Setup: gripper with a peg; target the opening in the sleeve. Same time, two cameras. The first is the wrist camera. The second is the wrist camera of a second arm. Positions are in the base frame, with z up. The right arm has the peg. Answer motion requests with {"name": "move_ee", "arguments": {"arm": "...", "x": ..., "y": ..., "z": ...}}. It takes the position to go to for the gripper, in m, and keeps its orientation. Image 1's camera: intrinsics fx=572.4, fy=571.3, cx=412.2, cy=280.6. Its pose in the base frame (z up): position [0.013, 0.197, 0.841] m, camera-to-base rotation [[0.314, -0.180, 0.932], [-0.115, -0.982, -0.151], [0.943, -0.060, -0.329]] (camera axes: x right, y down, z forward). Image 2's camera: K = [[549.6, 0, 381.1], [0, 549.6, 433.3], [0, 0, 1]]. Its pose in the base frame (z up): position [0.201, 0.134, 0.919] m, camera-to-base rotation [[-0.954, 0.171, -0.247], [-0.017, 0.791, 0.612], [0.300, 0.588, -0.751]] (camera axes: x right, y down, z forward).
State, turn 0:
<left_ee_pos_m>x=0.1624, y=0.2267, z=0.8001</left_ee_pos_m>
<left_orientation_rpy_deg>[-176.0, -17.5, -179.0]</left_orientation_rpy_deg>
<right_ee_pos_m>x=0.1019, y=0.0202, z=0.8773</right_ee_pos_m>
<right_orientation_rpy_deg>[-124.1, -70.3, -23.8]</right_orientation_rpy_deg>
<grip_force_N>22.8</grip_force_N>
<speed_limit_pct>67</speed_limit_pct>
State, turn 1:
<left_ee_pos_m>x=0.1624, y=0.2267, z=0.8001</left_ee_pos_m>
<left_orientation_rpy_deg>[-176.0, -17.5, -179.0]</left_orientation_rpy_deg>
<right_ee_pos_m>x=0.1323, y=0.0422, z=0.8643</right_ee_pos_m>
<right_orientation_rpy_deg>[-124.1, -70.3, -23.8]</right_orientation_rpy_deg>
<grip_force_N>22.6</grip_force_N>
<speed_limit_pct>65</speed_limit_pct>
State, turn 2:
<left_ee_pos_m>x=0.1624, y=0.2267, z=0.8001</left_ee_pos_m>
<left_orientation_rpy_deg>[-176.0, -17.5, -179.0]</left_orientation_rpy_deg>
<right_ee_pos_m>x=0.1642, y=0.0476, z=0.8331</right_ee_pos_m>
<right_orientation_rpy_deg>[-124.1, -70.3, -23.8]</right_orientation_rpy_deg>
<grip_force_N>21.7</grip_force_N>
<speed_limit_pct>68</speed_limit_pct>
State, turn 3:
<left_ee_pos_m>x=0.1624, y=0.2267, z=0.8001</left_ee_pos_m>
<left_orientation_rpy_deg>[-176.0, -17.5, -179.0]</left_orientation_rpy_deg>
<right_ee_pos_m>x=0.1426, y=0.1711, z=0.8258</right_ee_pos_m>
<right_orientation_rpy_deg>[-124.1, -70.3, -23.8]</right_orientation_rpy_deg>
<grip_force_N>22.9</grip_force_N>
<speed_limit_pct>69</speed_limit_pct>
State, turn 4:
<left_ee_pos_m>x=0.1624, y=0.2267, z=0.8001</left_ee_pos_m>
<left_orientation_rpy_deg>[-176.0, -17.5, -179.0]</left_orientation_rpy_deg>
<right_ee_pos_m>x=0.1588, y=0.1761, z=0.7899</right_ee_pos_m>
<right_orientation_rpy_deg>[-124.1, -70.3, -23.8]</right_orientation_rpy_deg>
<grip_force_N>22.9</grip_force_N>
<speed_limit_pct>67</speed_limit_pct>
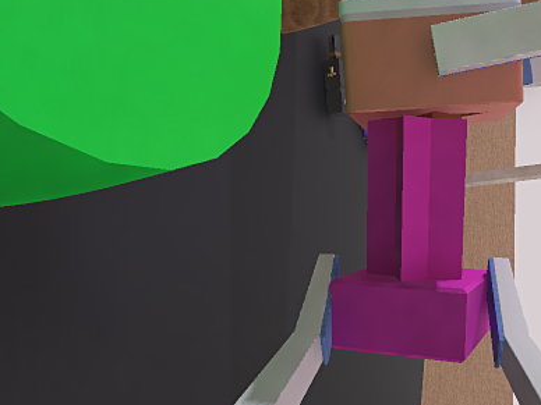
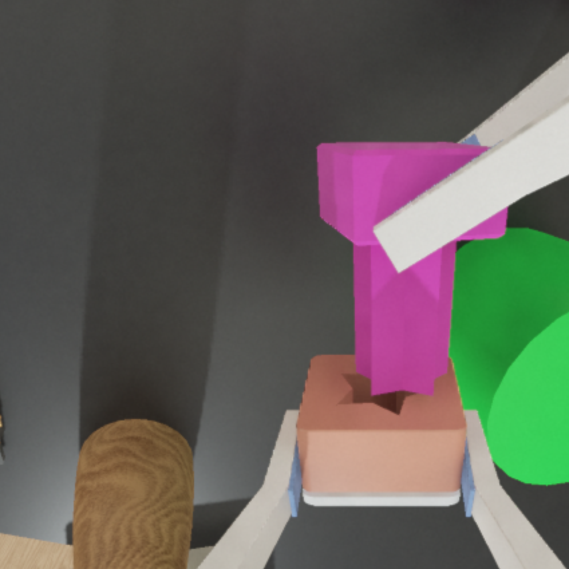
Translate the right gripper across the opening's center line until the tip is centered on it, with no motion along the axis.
{"name": "move_ee", "arguments": {"arm": "right", "x": 0.1651, "y": 0.1760, "z": 0.7913}}
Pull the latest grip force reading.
22.9 N
